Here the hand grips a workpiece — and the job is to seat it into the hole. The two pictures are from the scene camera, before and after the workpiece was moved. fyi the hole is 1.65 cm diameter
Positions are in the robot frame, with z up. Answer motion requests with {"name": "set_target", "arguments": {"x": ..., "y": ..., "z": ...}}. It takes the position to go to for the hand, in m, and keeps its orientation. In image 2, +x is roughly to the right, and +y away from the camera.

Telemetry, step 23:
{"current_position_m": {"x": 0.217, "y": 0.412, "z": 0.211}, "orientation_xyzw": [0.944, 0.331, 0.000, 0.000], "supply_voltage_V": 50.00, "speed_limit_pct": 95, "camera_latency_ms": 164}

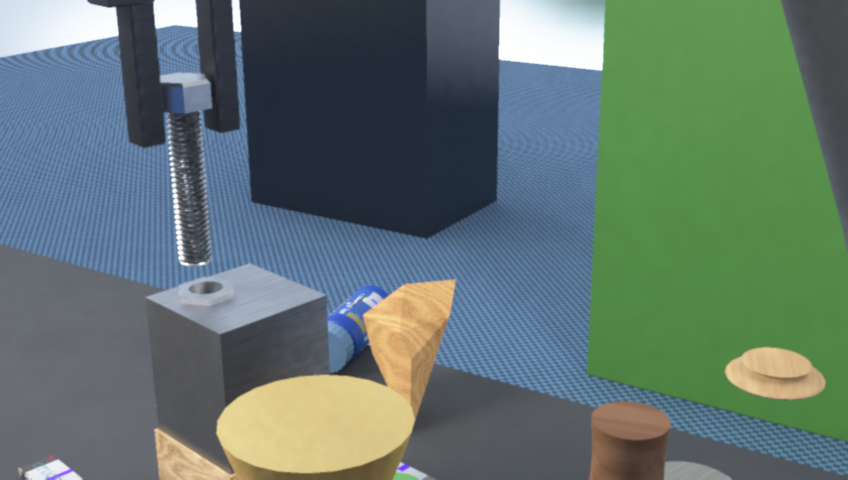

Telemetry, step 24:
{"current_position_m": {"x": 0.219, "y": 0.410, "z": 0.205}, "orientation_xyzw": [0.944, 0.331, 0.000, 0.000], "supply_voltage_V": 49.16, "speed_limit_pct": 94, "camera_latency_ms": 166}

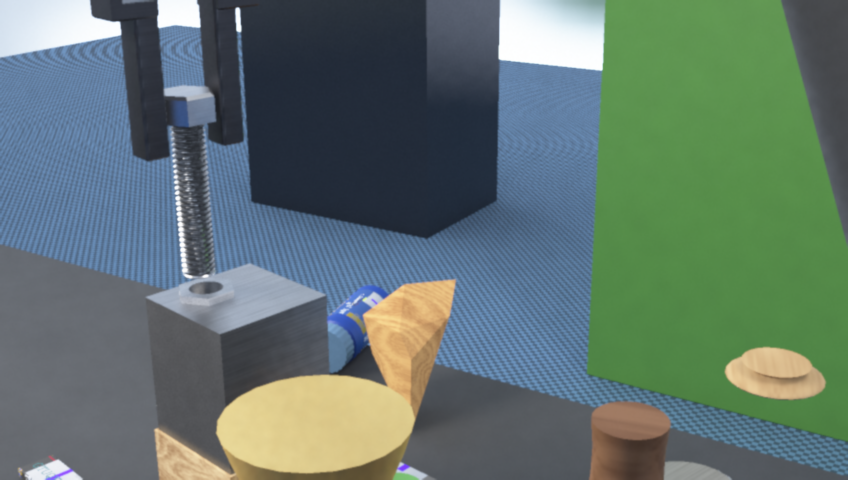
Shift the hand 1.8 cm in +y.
{"name": "set_target", "arguments": {"x": 0.219, "y": 0.428, "z": 0.205}}
